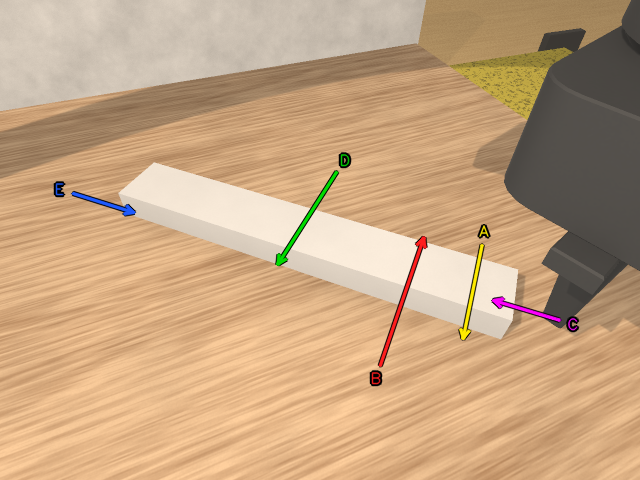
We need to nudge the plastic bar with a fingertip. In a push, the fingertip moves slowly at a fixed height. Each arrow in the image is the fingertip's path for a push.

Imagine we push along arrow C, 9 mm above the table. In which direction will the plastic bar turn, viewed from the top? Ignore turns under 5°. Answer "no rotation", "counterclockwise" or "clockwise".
no rotation
